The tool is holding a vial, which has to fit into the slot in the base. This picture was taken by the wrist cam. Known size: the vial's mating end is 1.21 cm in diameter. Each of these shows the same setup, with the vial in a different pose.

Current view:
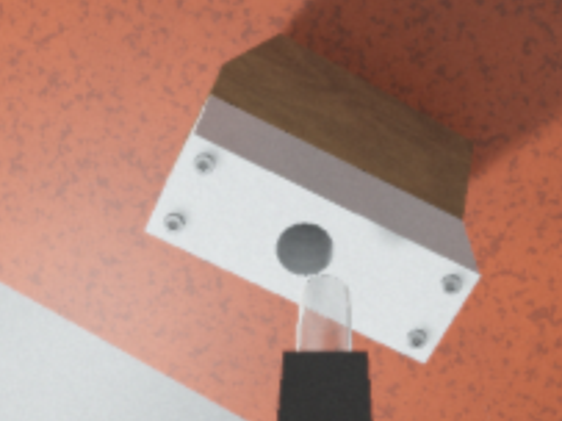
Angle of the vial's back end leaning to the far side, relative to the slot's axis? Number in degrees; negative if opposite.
1

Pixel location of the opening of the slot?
[305, 249]

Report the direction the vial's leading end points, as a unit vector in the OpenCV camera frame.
[0.01, -0.37, 0.93]

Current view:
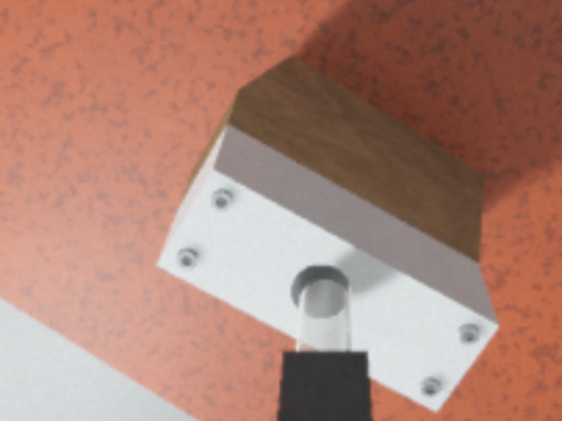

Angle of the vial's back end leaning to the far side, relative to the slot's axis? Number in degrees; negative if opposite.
0

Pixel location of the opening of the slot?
[320, 291]

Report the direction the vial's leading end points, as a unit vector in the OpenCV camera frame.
[0.01, -0.35, 0.94]

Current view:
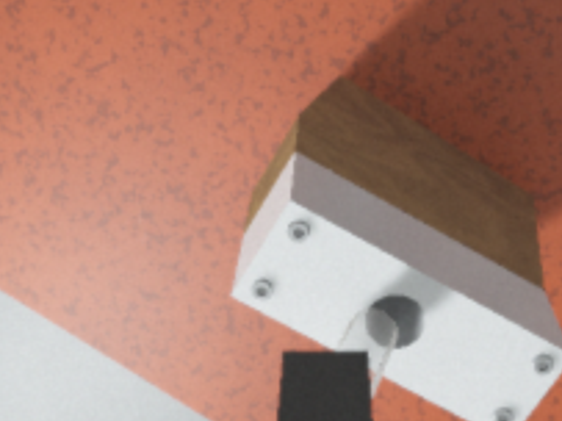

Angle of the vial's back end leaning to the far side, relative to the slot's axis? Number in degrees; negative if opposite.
-7

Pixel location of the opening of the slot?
[395, 322]

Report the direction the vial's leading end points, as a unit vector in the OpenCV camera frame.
[0.23, -0.24, 0.94]

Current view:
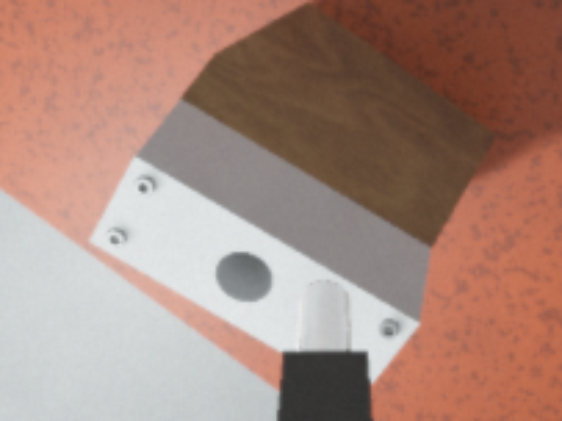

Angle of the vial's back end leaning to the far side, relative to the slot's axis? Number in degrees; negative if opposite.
-10

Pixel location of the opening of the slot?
[244, 277]

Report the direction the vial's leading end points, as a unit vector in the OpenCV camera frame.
[0.01, -0.35, 0.94]

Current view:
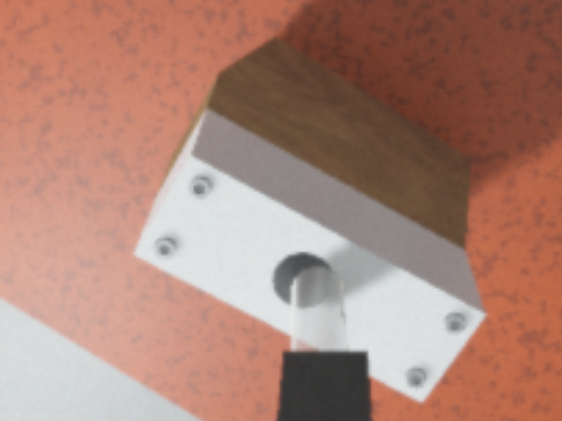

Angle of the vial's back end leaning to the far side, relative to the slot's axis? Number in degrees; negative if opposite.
2

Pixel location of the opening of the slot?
[303, 280]

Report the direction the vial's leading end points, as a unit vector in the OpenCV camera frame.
[-0.02, -0.40, 0.92]
